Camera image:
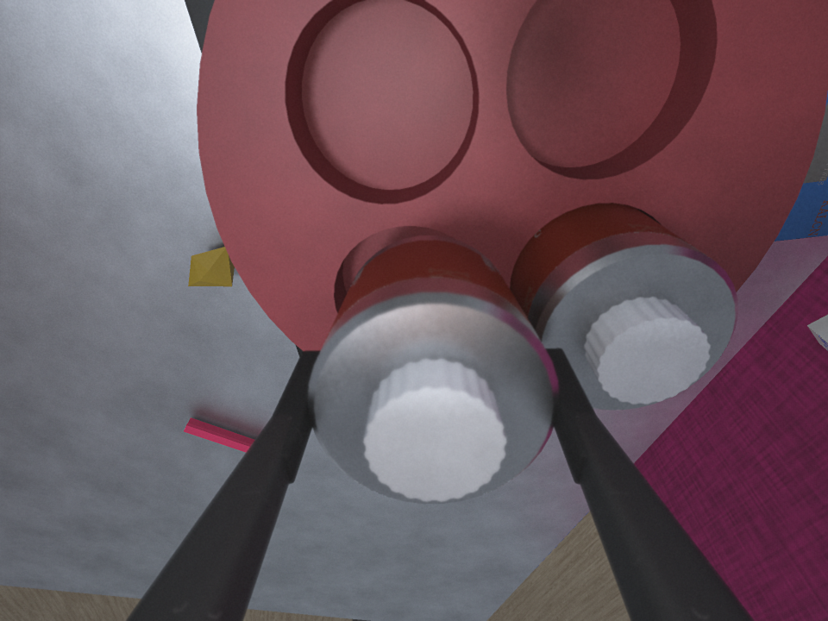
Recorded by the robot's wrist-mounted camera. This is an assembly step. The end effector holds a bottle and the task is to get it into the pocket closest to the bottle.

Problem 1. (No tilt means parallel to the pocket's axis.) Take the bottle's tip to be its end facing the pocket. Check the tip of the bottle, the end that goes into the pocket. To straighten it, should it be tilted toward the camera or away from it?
Toward the camera
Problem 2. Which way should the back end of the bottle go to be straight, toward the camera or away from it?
Away from the camera, by 8°.
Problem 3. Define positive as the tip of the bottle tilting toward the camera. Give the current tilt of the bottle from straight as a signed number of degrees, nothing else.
-8
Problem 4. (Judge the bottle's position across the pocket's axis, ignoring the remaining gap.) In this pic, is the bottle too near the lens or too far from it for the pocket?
Too near
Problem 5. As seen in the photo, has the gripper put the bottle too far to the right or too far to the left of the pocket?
It has put it too far to the right.
